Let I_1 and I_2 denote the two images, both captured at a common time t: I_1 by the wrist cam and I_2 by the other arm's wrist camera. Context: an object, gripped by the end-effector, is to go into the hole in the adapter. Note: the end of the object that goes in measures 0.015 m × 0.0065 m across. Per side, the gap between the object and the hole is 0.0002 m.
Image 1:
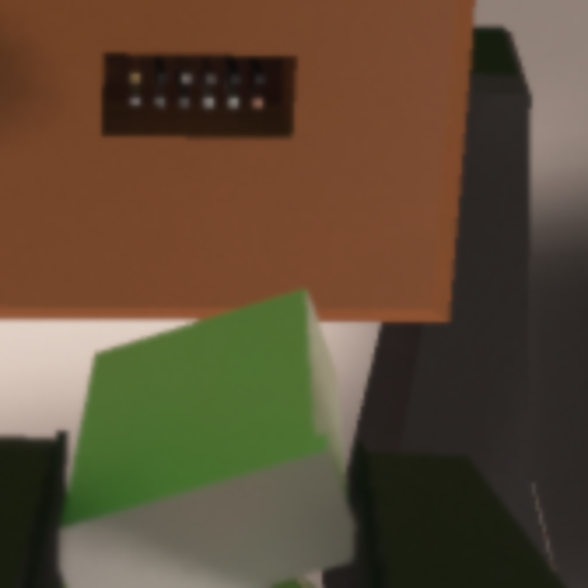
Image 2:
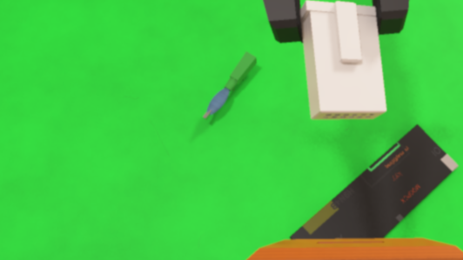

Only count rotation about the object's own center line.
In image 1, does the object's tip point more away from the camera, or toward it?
Away

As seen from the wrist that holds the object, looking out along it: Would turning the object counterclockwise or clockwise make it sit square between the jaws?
Clockwise

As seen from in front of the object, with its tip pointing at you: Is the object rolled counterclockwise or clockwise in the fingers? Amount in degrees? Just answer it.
Clockwise, 21.2°
